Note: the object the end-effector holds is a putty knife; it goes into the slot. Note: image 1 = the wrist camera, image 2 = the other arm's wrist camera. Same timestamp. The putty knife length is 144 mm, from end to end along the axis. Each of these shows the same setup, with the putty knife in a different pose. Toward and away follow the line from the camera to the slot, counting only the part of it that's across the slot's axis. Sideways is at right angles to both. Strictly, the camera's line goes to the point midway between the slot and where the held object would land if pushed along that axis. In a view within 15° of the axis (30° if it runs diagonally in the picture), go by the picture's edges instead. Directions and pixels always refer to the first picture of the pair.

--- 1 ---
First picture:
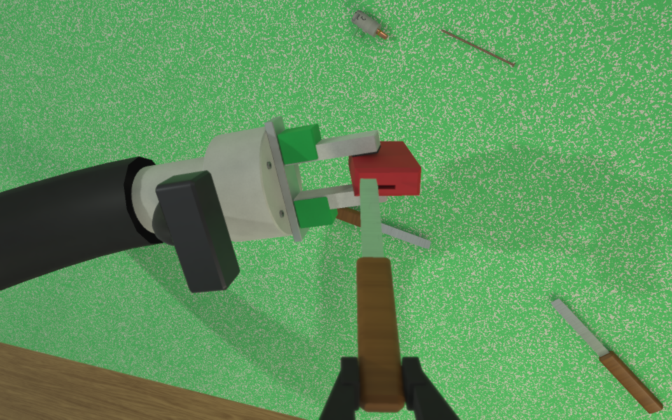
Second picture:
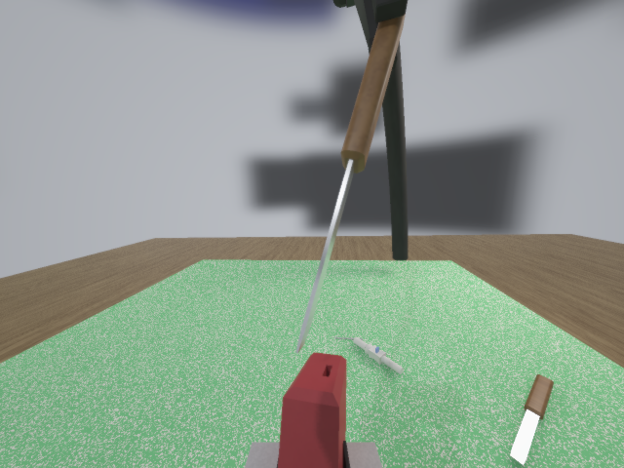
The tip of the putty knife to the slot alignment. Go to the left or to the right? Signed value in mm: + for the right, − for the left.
8.4
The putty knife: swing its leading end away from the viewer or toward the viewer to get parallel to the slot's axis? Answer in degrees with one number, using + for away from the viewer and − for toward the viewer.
13
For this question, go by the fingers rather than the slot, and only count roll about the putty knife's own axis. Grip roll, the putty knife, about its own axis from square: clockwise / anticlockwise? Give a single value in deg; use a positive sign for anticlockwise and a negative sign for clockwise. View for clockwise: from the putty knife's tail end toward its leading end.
0
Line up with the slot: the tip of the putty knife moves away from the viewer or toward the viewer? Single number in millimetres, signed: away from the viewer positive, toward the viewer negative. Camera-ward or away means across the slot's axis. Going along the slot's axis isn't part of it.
12.1
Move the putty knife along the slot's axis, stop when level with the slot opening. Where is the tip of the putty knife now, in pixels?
(366, 174)

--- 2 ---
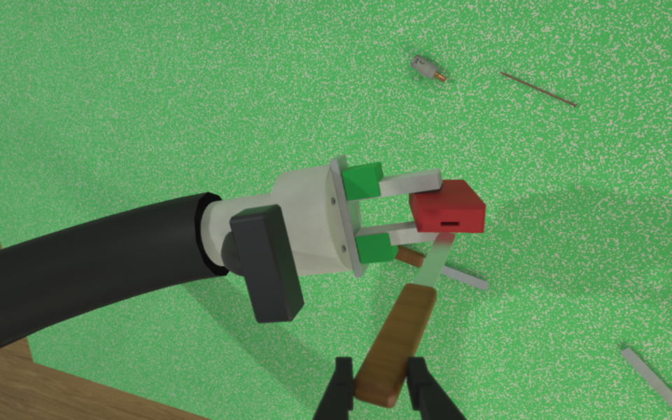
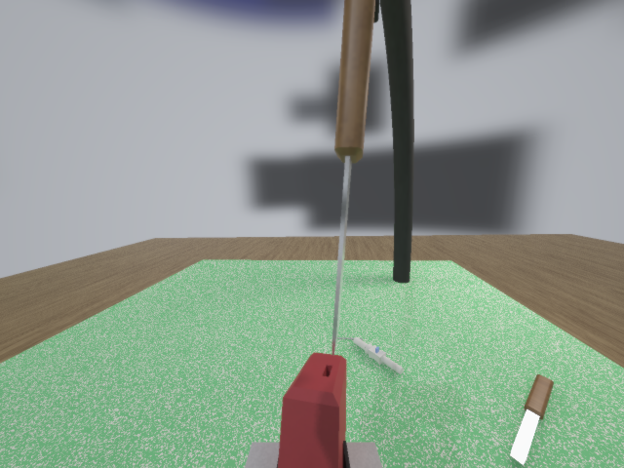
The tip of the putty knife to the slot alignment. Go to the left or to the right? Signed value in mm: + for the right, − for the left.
3.6
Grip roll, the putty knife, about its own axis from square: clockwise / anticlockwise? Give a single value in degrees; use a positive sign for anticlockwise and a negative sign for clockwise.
1
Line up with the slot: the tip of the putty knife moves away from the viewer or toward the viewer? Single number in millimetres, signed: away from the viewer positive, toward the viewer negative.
-1.4
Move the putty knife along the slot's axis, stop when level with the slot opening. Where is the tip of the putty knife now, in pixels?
(445, 228)

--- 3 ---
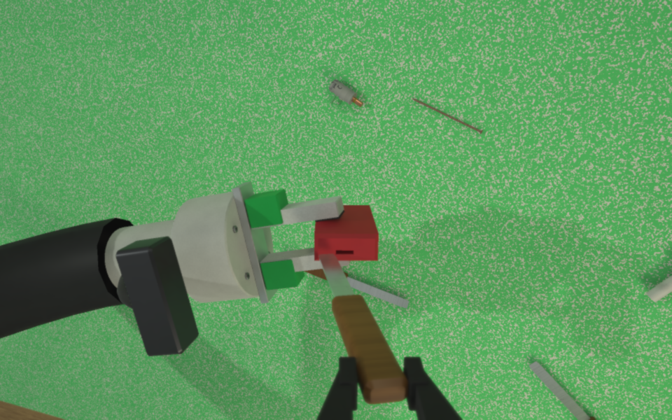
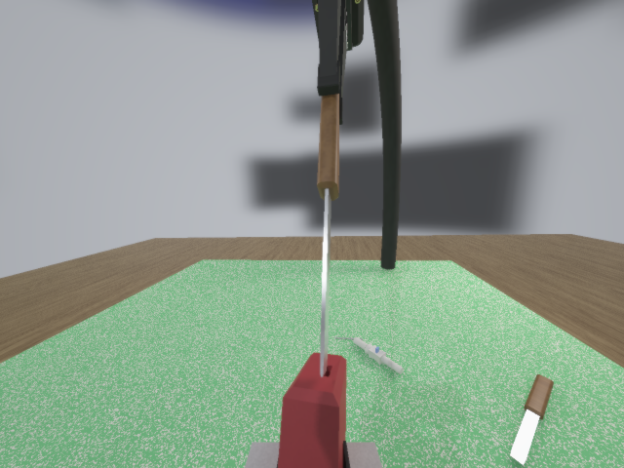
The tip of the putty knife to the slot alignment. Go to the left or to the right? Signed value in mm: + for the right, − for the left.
11.7
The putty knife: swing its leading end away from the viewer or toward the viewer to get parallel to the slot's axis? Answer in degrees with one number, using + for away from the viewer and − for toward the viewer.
-1
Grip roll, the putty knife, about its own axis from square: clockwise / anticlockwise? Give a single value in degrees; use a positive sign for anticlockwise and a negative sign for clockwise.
0
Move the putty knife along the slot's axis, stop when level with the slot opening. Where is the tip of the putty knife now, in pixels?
(326, 252)

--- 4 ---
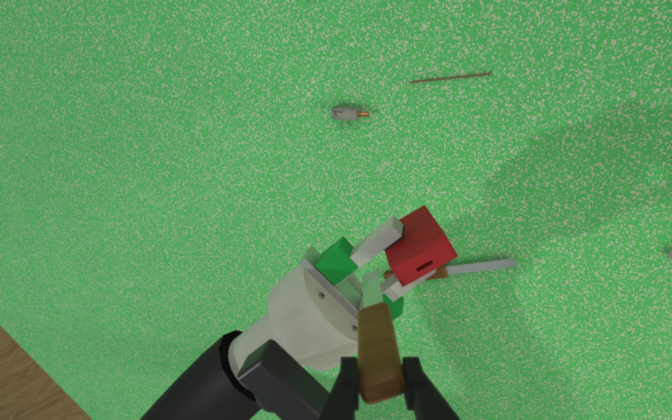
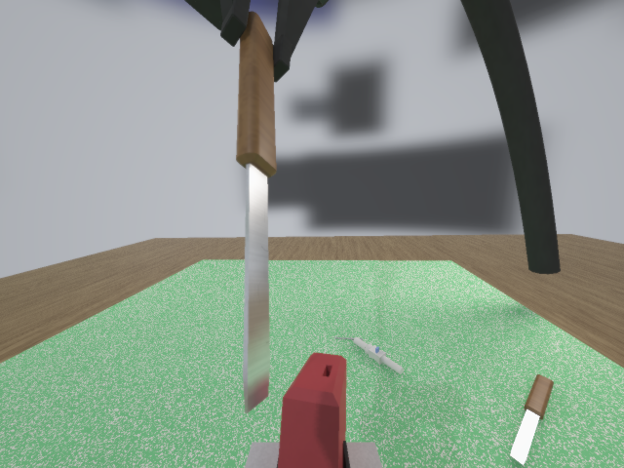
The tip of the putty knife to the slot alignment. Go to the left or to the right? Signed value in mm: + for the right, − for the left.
33.7
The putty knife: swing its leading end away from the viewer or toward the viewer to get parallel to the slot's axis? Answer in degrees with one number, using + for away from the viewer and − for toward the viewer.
-8
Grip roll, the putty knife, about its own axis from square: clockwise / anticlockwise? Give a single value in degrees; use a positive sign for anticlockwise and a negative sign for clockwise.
21
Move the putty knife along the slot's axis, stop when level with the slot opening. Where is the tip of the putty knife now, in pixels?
(369, 272)

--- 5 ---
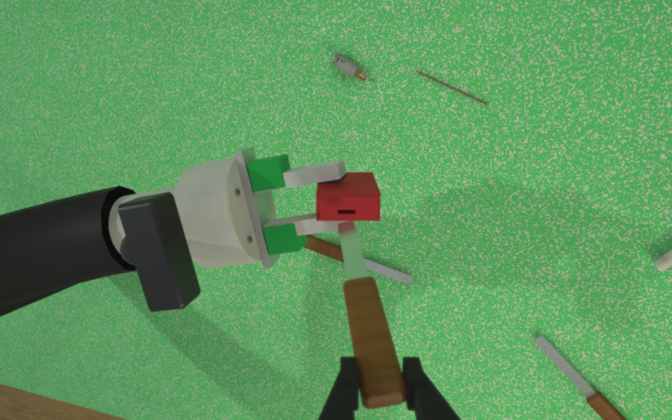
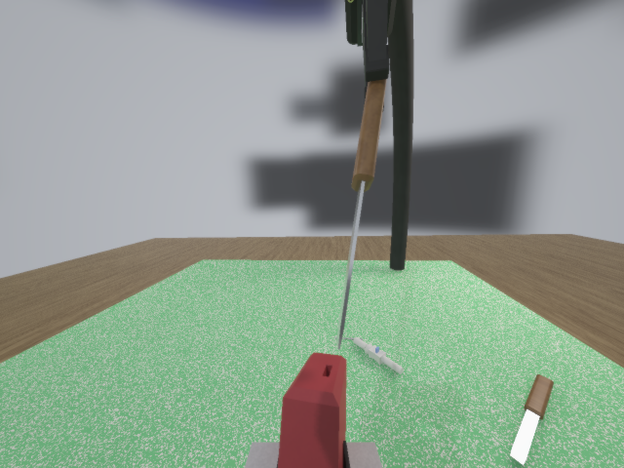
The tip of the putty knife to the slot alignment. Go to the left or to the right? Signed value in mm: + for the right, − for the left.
1.2
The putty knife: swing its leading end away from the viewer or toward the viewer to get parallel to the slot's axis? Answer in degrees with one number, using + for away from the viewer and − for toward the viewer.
8
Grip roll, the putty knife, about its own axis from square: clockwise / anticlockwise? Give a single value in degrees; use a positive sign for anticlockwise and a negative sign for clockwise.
9
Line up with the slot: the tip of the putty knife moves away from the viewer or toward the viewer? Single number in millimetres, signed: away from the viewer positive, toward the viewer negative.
-4.0
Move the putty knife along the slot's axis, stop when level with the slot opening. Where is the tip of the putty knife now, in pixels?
(345, 218)
